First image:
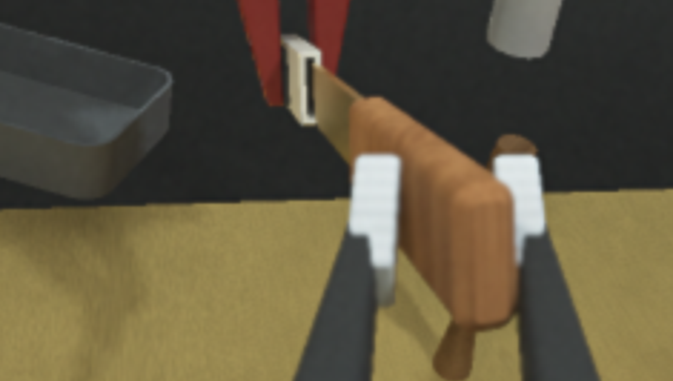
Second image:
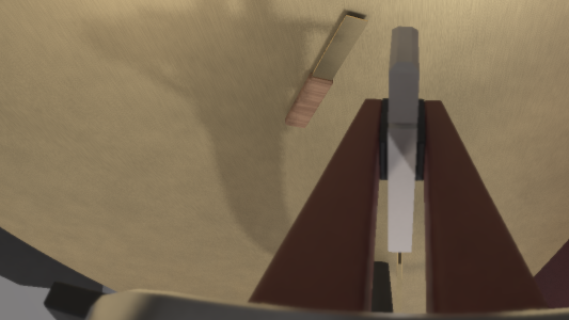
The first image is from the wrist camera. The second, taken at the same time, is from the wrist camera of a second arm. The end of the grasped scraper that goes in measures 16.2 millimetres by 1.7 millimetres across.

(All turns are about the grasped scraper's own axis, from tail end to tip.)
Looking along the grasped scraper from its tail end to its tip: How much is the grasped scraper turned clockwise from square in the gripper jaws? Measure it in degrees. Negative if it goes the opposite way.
-2

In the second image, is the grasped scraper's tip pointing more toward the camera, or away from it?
toward
